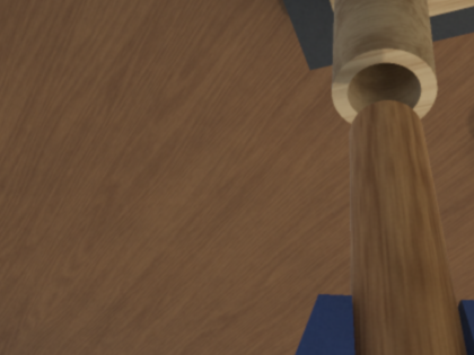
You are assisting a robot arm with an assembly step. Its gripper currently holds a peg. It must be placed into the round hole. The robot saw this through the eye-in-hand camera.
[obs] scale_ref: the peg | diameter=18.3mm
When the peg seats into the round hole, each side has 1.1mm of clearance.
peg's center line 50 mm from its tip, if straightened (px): [392, 299]
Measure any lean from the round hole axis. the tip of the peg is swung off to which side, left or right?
left
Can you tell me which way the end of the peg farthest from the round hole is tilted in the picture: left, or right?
Right
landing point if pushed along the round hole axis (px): [383, 74]
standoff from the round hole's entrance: 22 mm
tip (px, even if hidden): [385, 130]
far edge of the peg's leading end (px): [386, 155]
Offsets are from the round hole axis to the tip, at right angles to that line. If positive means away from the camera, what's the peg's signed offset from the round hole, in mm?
-6 mm
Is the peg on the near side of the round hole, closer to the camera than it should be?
Yes
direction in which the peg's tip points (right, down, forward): [0.04, -0.63, 0.77]
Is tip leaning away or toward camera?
away
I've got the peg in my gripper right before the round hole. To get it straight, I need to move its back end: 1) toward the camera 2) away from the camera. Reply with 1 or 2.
2
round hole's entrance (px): [384, 93]
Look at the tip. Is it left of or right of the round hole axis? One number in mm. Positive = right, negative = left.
0
